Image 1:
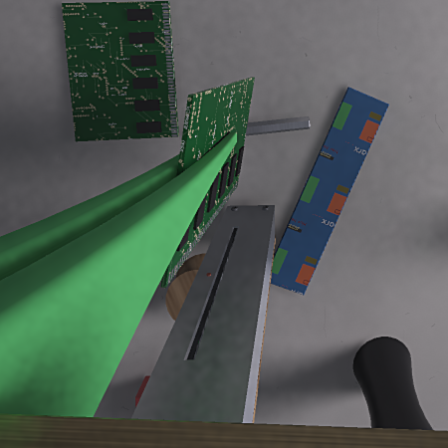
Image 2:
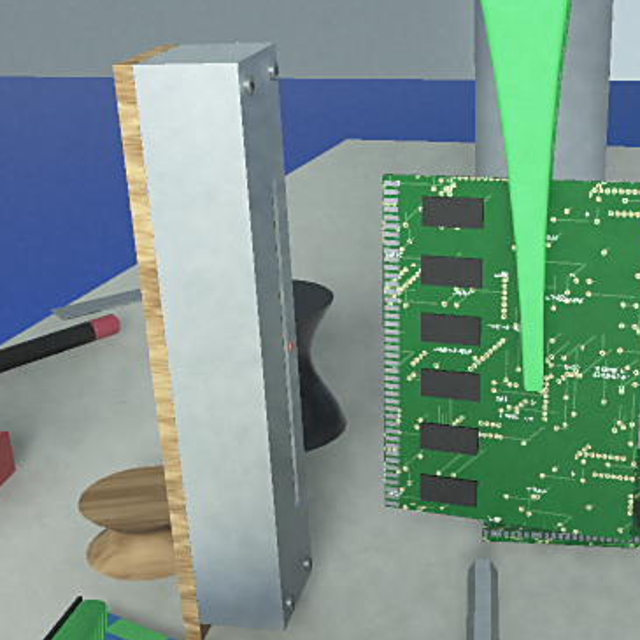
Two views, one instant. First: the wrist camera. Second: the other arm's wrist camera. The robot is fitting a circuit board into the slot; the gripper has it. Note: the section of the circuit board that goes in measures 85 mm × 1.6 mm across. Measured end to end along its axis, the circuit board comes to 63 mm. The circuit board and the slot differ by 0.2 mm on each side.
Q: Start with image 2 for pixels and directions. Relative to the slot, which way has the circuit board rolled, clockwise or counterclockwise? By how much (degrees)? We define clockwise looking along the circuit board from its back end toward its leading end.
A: Clockwise, 5.5°
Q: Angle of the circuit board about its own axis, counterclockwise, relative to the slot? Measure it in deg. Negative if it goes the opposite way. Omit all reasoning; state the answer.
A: -5.5
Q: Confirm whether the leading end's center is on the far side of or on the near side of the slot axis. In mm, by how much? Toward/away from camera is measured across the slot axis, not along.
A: Far side, 3 mm
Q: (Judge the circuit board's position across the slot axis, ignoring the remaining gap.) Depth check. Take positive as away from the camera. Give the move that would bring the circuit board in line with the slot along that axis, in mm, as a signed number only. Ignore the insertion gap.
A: -3
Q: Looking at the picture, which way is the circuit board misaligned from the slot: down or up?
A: Up
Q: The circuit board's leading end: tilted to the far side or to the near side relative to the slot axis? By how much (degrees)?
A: Far side, 8.5°
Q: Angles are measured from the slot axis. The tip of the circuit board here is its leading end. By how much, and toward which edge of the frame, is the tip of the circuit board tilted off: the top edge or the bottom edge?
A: 3.1° toward the top edge
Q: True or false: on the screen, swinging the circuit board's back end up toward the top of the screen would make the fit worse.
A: False
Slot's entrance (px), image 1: (219, 274)
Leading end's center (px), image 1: (209, 223)
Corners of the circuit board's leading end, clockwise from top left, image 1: (233, 187), (236, 188), (168, 284), (163, 283)
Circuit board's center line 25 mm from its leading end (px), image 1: (217, 168)
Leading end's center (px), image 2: (384, 347)
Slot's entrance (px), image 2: (286, 352)
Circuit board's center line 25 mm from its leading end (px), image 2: (482, 356)
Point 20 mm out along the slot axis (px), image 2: (364, 355)
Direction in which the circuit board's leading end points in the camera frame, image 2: [-0.92, -0.11, 0.37]
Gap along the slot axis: 24 mm
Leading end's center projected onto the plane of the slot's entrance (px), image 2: (289, 344)
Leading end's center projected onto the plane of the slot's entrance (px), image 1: (210, 275)
